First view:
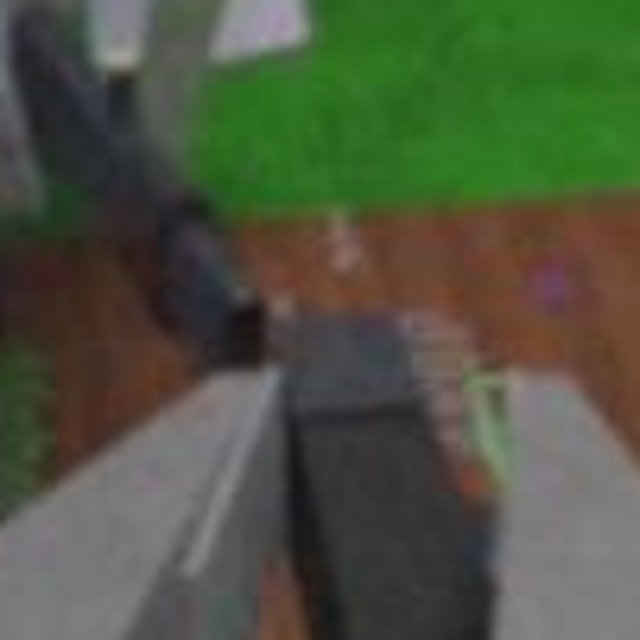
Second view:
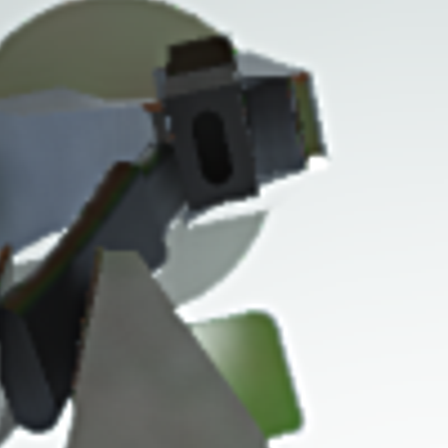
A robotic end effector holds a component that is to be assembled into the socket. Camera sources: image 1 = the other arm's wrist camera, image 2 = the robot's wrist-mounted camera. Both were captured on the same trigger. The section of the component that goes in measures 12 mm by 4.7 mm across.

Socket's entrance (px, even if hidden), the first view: (332, 399)
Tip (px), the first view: (245, 347)
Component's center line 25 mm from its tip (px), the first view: (149, 219)
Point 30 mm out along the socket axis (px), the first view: (289, 247)
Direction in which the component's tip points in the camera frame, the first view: [0.51, 0.54, -0.67]
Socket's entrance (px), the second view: (212, 148)
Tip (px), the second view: (167, 175)
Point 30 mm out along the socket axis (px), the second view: (214, 199)
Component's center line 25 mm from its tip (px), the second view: (115, 244)
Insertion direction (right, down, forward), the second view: [0.02, -0.32, 0.95]
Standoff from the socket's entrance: 10.3 mm
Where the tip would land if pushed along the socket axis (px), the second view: (169, 158)
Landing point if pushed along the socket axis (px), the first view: (258, 403)
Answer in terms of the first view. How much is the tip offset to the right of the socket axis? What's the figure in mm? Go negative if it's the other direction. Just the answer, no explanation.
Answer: -6.9
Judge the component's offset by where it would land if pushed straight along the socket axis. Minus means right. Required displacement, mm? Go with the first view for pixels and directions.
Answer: -6.9 mm
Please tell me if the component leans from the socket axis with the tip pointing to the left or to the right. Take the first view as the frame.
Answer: Right
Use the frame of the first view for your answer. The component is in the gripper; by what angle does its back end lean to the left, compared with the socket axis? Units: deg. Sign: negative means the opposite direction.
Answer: 16
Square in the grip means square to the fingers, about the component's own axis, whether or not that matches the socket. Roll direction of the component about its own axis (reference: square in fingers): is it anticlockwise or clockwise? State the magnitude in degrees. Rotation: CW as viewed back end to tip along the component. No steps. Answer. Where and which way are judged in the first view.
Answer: 18° anticlockwise
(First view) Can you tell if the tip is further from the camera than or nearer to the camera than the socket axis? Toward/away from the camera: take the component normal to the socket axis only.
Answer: Nearer
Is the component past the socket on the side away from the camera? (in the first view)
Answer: No
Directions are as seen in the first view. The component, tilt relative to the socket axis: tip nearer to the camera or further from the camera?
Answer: Further
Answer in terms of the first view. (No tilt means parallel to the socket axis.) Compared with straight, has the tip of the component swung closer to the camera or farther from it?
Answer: farther
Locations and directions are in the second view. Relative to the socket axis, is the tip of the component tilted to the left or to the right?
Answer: Right
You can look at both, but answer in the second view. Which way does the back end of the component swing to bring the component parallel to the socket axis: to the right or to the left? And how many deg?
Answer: 16° right
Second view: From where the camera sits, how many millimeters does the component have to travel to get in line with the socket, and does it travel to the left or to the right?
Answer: 6.8 mm, to the right
